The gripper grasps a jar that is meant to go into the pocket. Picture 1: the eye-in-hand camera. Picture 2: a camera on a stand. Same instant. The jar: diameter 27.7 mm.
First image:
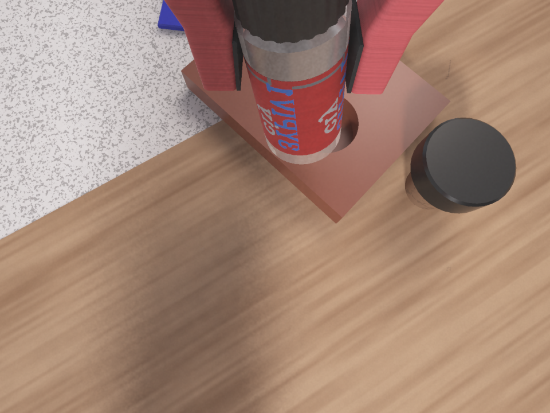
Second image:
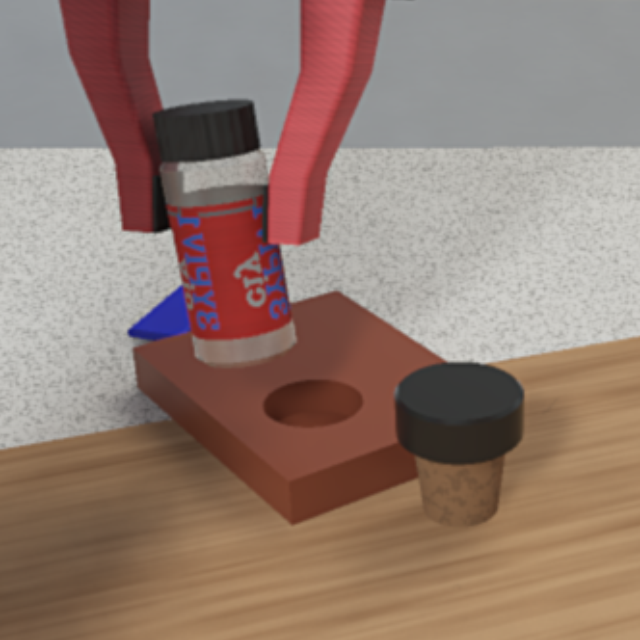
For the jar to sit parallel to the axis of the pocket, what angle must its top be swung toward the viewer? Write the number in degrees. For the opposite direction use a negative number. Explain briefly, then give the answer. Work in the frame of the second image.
If it were straight, the jar would be seen about 63° from end-on
It's seen about 74° from end-on
Its top leans 74 - 63 = 11° away from the viewer, so its lower end points toward the viewer
Answer: 11

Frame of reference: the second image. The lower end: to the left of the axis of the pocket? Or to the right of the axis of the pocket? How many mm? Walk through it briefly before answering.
Lower end at (247, 354), pocket at (313, 402)
Gap along the axis ≈ 23.3 mm
Pushed straight in, it lands at (254, 426)
Its miss has a component of 60.5 px to the left
Scale that way ≈ 3.49 px/mm
Offset = 60.5 / 3.49 = 17.3 mm
Answer: 17.3 mm left

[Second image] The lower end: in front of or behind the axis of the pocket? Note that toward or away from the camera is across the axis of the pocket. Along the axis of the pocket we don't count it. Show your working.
The second image: lower end at (247, 354), pocket at (313, 402)
The first image: lower end at (302, 133), pocket at (325, 121)
Let g be the gap along the axis, d the offset away from the second image's camera, and s the offset to the right in the second image
s ≈ -17.4 mm
In the second image it looks 14.8 mm out along the axis: 0.88 g + 0.48 d + 0.01 s = 14.8
In the first image it looks -6.6 mm across the axis (right is positive): -0.62 d + 0.78 s = -6.6
Solving: g = 23.1 mm, d = -11.2 mm
Answer: In front

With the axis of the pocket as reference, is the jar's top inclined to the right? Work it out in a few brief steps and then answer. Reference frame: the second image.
Lower end at (247, 354)
50 mm back along its center line: (215, 176)
If it were straight, that would be at (231, 184)
The difference has a component of 16.1 px to the left
At about 3.87 px/mm, that's 16.1 / 3.87 = 4.2 mm
Its top leans asin(4.2 / 50) = 5° that way, so its lower end points to the right
Answer: No
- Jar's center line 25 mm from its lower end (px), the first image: (299, 89)
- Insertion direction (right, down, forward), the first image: [-0.02, 0.22, 0.97]
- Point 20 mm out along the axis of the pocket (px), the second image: (308, 342)
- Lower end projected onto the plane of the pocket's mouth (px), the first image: (297, 156)

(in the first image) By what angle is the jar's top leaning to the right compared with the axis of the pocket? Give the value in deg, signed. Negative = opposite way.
-10

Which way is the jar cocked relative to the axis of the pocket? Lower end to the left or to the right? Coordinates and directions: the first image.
Right
